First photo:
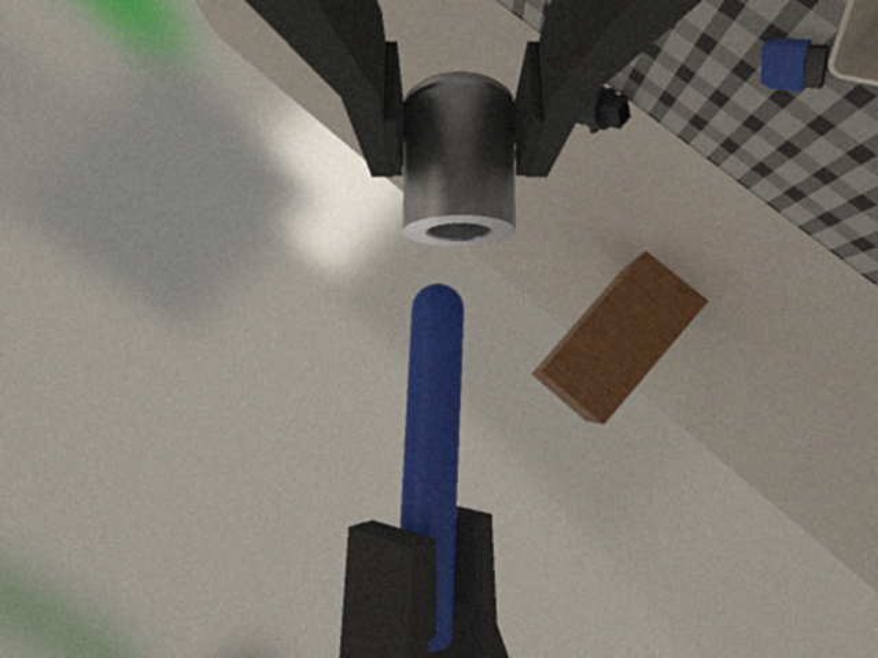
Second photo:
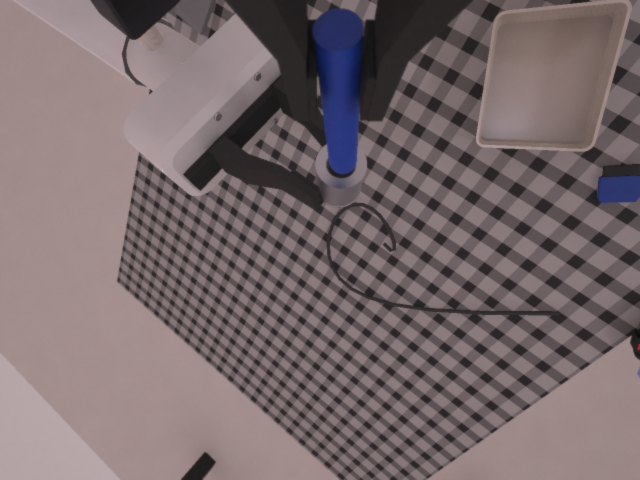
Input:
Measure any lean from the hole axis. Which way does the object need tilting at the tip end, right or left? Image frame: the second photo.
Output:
Left

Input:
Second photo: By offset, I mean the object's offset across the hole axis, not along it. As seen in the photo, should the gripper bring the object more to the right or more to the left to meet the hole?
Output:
It should bring it more to the left.

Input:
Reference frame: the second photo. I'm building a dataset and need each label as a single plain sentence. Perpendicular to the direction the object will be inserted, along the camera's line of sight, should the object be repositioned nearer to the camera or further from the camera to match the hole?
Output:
It should be repositioned further from the camera.
